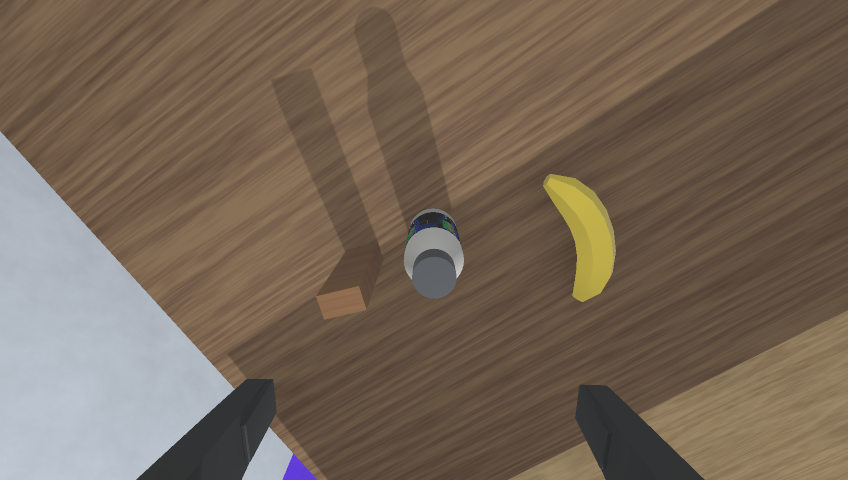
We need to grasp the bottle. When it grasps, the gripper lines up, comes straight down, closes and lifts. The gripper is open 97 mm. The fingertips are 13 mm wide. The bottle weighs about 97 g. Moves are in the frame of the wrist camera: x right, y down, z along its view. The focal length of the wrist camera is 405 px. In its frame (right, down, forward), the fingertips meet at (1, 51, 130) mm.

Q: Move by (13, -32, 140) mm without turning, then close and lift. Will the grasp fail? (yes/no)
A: no

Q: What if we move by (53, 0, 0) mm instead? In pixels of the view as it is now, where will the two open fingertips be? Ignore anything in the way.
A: (440, 395) and (743, 400)

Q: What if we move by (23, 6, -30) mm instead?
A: (323, 466) and (716, 474)
